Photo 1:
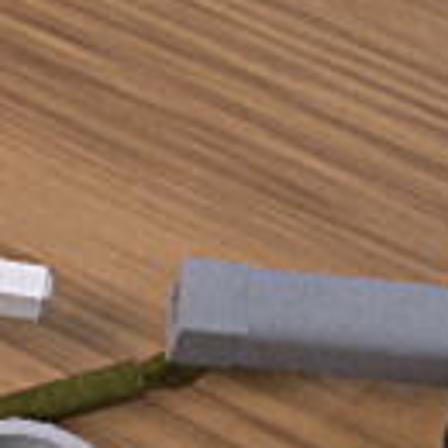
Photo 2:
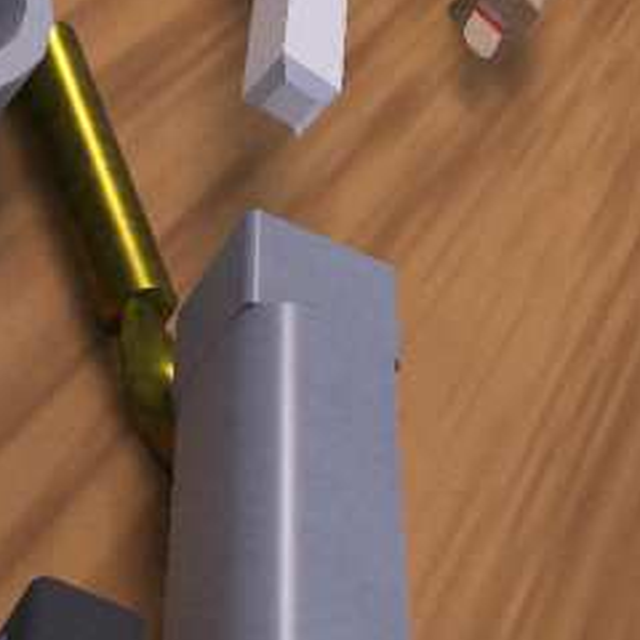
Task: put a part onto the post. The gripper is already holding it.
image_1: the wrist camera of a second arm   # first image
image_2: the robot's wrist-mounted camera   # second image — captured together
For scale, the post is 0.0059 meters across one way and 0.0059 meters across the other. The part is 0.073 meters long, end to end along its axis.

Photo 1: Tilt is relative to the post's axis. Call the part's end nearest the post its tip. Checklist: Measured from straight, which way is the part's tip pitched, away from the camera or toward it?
The tip is pitched 2° toward the camera.
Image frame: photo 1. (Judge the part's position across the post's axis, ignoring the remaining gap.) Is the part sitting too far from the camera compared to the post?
Yes
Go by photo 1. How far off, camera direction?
3.7 mm too far from the camera.
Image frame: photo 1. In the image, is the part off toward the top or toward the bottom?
Top
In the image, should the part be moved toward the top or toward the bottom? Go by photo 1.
Bottom
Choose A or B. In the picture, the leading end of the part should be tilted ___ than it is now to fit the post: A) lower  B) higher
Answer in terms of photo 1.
B
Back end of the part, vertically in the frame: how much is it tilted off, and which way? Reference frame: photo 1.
3°, up
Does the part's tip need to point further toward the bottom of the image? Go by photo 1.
No
